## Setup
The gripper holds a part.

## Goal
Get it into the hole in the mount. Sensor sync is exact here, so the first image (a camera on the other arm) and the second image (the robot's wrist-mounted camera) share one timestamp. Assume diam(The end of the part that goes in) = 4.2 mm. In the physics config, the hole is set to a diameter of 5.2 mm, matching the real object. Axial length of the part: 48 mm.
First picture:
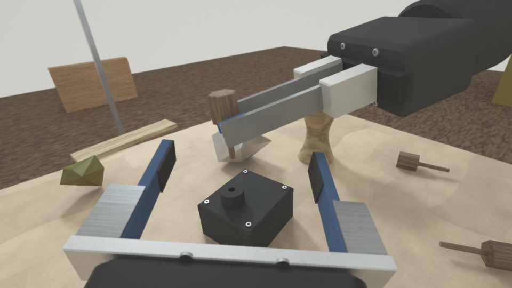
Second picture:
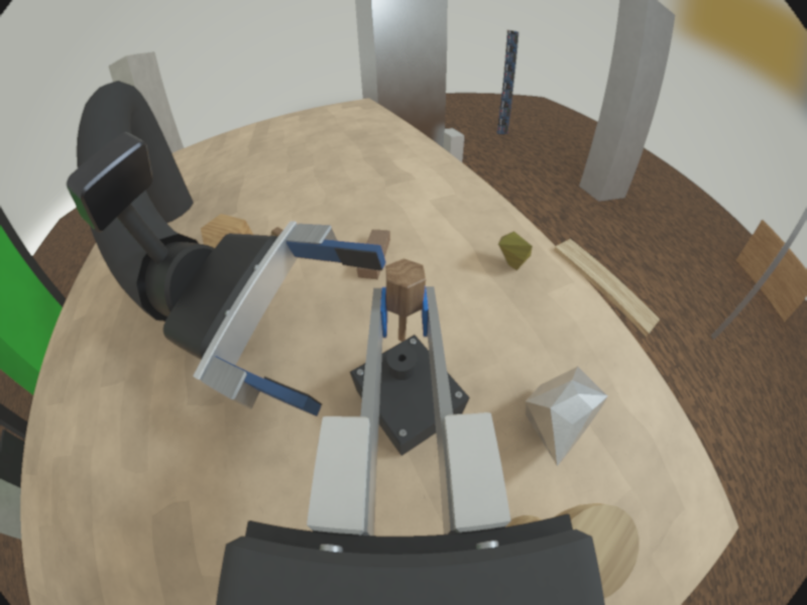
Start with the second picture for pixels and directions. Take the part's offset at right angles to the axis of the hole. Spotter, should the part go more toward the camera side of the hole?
No

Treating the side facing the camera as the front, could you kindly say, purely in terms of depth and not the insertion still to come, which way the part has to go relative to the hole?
Toward the back

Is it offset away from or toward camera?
Toward

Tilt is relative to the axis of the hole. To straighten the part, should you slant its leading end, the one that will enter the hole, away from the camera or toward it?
away

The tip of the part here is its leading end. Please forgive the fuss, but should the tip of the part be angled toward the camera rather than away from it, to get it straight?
No

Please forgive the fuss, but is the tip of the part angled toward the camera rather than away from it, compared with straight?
Yes

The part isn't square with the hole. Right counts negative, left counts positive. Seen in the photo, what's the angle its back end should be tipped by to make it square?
3°

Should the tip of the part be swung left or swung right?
It should be swung right.
